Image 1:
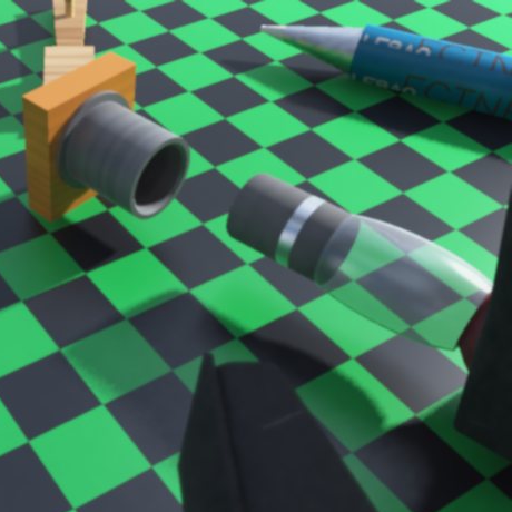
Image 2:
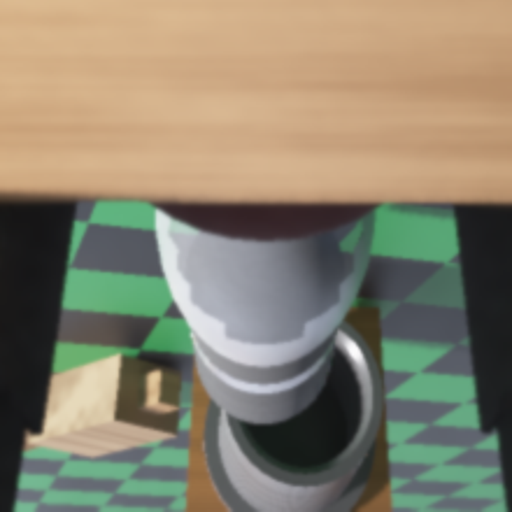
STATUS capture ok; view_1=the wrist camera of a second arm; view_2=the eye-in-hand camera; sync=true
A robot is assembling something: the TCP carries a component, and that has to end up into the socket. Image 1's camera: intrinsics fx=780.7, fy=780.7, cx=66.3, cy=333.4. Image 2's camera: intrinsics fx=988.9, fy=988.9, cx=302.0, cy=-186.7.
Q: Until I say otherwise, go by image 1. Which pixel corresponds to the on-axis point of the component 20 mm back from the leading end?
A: [330, 247]

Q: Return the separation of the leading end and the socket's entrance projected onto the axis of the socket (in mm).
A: 18.6

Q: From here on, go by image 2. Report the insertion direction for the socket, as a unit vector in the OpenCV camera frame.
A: [-0.09, 0.69, 0.71]

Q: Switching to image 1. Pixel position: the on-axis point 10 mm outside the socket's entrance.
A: [196, 200]

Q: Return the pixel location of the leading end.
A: [246, 204]

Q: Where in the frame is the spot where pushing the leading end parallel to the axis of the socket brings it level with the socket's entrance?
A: [179, 167]

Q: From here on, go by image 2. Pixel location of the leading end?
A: [264, 346]

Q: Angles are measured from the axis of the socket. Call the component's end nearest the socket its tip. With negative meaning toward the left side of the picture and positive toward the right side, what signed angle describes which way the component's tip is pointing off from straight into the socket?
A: +3°

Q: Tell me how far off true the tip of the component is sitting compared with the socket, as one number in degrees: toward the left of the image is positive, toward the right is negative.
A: -3°

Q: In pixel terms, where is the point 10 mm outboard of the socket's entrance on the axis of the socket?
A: [311, 368]

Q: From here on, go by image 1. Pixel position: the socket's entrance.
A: [161, 179]

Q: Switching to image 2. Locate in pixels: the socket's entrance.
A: [303, 392]

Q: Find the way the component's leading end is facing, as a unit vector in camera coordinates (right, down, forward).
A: [-0.03, 0.69, 0.72]

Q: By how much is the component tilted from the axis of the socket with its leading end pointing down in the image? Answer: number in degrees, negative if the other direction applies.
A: 0

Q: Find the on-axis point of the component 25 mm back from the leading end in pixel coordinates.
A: [265, 261]

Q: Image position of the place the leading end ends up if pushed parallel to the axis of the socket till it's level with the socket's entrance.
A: [254, 393]

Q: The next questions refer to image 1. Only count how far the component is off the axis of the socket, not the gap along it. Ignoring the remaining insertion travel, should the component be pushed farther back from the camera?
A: No.

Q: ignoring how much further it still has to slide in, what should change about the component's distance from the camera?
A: make it closer
